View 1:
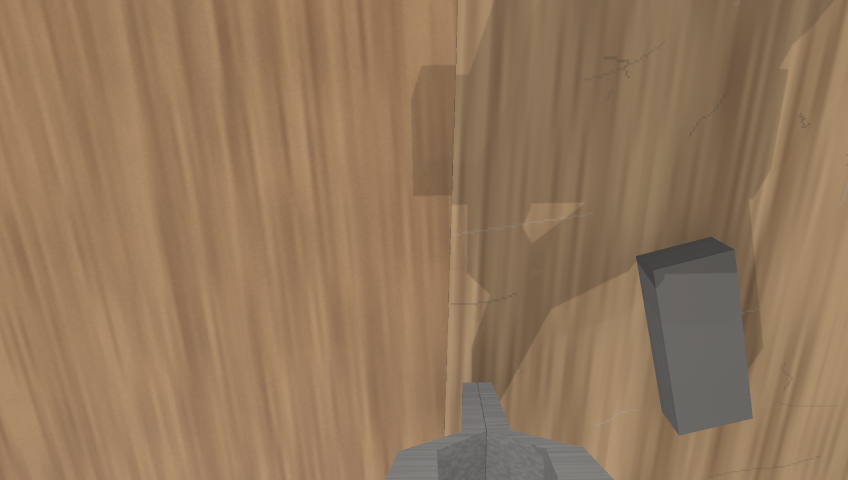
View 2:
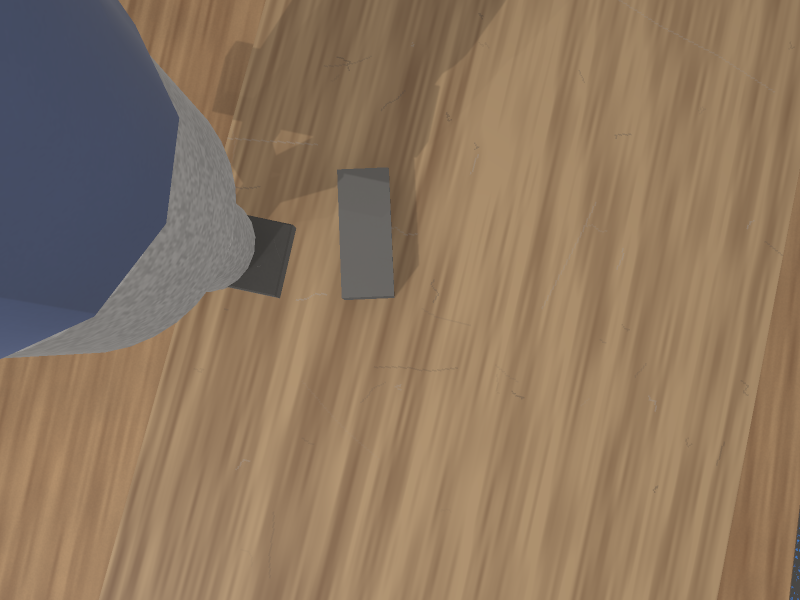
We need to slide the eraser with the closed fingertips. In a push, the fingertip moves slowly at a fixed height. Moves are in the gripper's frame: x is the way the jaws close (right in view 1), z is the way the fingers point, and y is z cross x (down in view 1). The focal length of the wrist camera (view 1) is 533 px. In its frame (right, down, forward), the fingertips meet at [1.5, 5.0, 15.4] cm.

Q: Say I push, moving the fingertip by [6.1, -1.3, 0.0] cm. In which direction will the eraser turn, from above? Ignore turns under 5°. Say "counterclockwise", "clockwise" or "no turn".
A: counterclockwise

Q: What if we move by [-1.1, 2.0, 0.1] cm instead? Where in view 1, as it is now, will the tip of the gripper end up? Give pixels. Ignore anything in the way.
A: [439, 467]
